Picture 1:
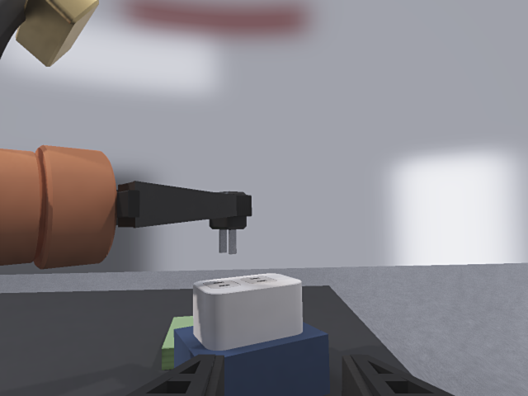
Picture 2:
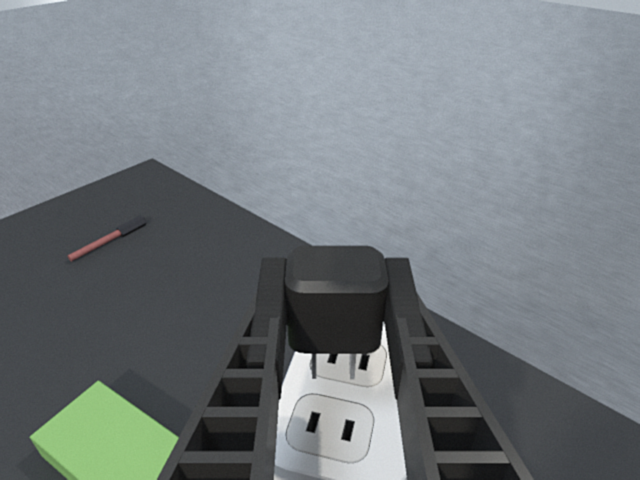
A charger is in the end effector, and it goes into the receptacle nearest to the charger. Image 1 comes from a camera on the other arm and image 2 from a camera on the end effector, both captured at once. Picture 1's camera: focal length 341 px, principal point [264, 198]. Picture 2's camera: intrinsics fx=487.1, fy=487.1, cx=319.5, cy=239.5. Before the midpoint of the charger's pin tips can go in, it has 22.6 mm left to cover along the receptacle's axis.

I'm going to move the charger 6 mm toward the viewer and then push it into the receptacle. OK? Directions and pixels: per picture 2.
No. Roll the charger 15° clockwise, as seen from its top. Then make that move, and guide it straight in.
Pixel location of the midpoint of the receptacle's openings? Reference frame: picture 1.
[221, 284]
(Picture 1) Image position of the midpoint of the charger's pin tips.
[227, 253]
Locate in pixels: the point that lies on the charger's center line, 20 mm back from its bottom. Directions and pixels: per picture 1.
[227, 227]
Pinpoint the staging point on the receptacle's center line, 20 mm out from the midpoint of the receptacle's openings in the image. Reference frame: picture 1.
[221, 257]
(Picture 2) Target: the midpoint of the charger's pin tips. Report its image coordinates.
[332, 372]
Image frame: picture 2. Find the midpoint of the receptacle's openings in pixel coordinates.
[330, 426]
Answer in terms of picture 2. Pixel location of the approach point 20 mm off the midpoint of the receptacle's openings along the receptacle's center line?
[331, 391]
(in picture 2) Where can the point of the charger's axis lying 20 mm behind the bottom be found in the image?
[334, 330]
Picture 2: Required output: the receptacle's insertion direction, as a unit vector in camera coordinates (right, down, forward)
[0.00, 0.80, 0.60]
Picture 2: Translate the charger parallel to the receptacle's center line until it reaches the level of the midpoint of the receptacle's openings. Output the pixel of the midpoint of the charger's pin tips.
[331, 411]
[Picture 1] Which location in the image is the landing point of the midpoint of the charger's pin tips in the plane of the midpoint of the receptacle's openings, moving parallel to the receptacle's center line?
[228, 283]
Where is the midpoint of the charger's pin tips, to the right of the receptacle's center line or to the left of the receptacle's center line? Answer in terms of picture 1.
right
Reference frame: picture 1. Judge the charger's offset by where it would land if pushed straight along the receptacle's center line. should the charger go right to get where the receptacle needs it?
no
